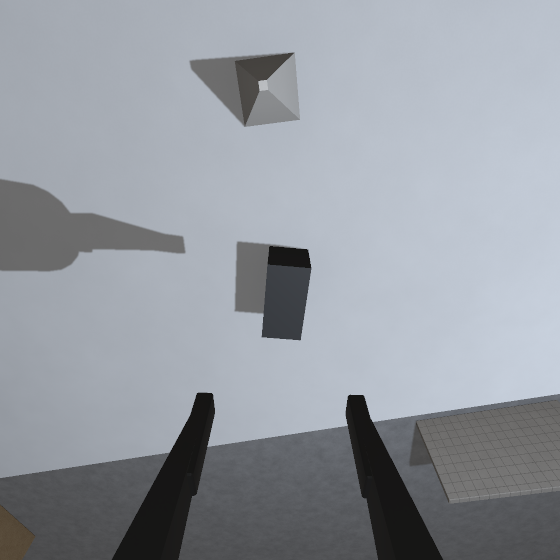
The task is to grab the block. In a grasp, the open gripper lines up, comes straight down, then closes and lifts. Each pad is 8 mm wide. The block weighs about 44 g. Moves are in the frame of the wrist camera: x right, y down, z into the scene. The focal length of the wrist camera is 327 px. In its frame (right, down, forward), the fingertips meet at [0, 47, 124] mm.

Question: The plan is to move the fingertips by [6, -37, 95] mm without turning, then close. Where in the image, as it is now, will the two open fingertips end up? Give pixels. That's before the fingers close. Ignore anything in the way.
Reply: [251, 293] and [326, 294]

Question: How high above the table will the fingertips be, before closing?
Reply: 26 mm

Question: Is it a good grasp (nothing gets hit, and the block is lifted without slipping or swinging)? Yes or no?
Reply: Yes

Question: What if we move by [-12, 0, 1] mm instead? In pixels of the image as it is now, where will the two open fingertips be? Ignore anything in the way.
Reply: [183, 401] and [314, 403]

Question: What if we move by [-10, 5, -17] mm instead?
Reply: [174, 437] and [326, 439]

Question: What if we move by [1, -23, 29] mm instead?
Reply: [228, 330] and [335, 331]

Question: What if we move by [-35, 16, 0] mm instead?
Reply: [122, 444] and [254, 446]

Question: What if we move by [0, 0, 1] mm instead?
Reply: [216, 401] and [346, 403]

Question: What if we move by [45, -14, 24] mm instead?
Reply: [324, 352] and [434, 353]

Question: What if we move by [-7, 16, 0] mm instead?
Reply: [197, 445] and [328, 447]
